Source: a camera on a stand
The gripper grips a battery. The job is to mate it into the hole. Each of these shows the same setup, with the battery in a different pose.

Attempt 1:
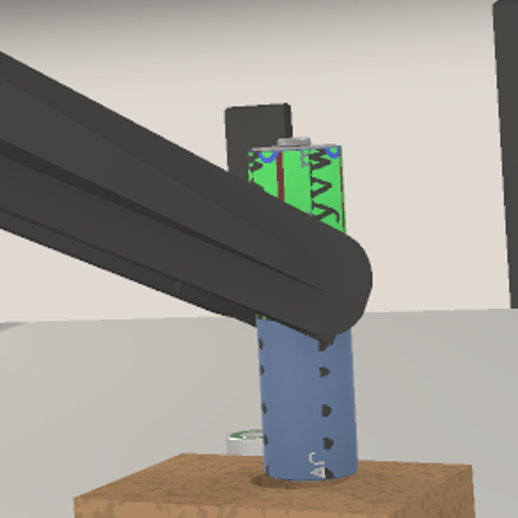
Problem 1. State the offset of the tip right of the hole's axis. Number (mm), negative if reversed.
2
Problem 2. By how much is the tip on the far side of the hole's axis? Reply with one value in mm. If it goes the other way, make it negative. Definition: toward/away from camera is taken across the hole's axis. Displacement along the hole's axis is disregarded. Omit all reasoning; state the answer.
3
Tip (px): (311, 472)
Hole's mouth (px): (300, 478)
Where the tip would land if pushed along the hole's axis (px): (311, 474)
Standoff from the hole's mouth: 0 mm

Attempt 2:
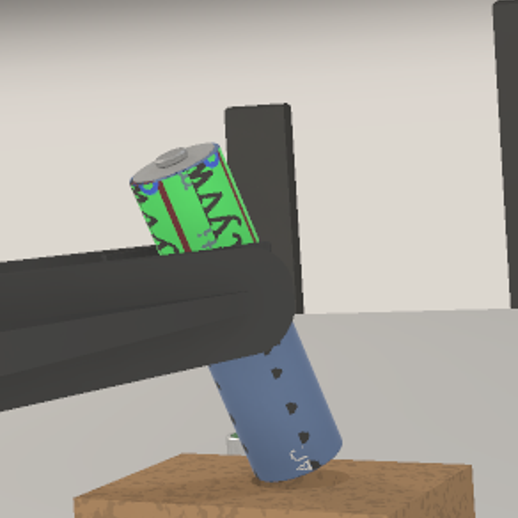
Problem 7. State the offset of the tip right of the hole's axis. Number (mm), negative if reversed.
0
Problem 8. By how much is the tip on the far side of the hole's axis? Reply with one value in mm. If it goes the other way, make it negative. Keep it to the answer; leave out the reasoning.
0
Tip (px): (299, 459)
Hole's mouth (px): (300, 478)
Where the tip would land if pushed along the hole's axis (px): (300, 478)
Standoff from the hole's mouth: 3 mm

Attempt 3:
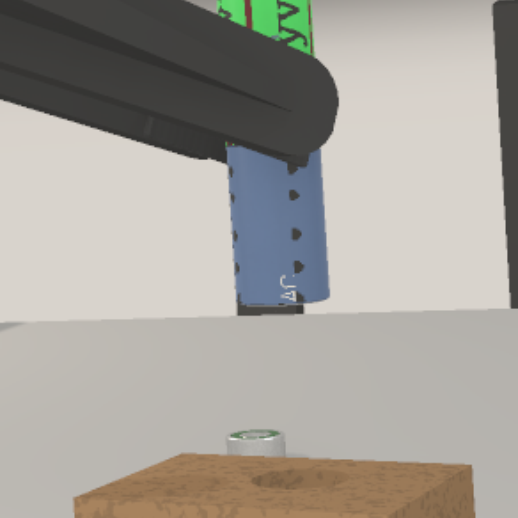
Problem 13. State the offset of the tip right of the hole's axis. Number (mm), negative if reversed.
-1
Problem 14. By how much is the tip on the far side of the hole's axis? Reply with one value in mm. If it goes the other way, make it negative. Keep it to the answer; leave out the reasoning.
4
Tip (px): (283, 301)
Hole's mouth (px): (300, 478)
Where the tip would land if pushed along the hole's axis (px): (294, 473)
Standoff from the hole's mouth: 27 mm

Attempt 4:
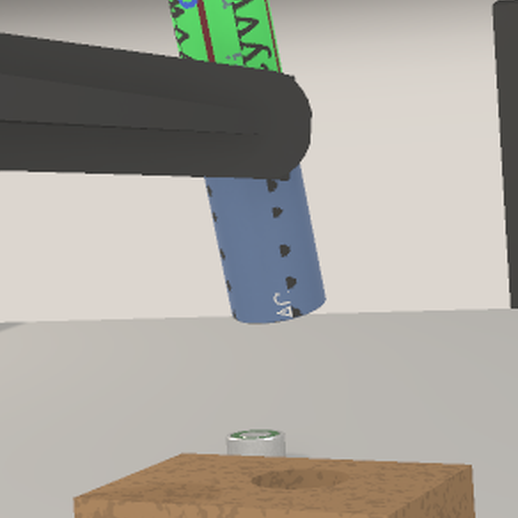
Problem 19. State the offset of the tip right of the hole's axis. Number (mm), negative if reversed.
-1
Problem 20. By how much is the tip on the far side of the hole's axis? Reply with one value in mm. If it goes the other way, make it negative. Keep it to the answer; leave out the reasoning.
-1
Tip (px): (279, 309)
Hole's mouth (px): (300, 478)
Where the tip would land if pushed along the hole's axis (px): (290, 480)
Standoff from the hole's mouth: 26 mm

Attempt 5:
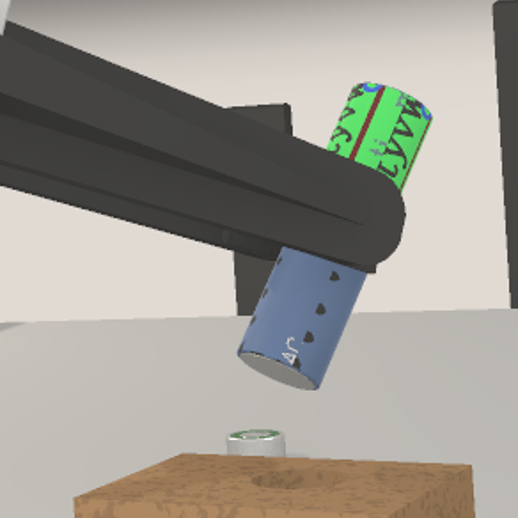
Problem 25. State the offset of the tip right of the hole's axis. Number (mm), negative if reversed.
-3
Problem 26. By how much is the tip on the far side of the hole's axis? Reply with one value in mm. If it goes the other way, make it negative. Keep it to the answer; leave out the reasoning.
15
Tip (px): (276, 372)
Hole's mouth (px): (300, 478)
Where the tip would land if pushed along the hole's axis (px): (282, 460)
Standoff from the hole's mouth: 14 mm

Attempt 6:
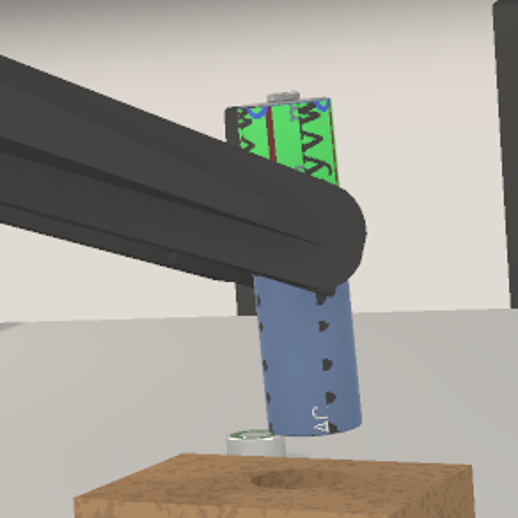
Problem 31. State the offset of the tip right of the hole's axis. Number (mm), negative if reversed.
3
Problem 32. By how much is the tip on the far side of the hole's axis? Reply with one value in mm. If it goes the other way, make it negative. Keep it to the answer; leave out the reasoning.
2
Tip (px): (315, 427)
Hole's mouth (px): (300, 478)
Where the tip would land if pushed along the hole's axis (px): (318, 475)
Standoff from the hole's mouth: 7 mm

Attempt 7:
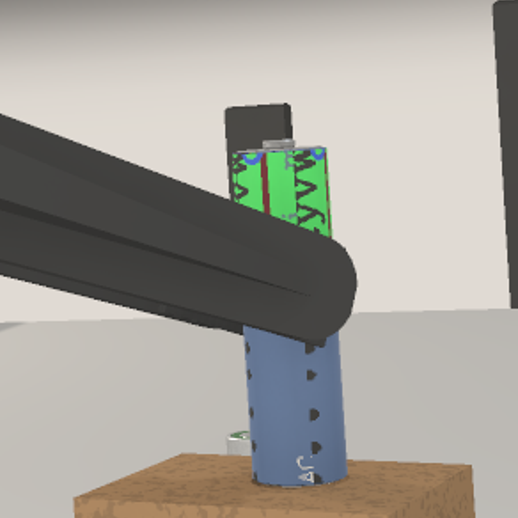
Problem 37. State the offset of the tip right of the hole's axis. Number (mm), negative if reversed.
0
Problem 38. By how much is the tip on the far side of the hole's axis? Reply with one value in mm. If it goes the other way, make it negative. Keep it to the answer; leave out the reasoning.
0
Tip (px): (300, 477)
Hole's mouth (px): (300, 478)
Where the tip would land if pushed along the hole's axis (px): (300, 478)
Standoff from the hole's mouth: 0 mm

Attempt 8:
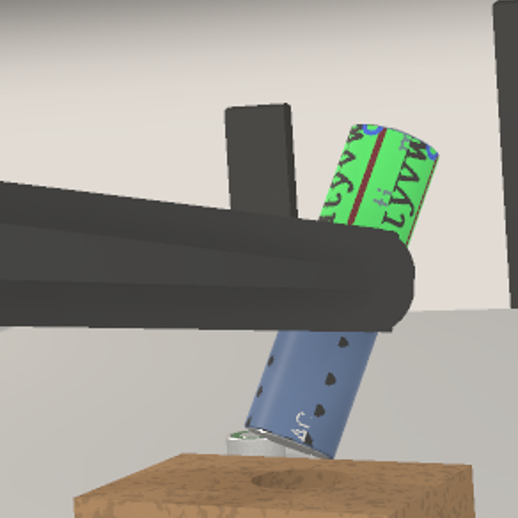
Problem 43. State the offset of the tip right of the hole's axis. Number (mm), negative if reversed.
-1
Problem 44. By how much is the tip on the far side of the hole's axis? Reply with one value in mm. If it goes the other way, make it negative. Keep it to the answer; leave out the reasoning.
-1
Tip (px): (288, 444)
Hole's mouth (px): (300, 478)
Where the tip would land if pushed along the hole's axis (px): (290, 481)
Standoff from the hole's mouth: 6 mm
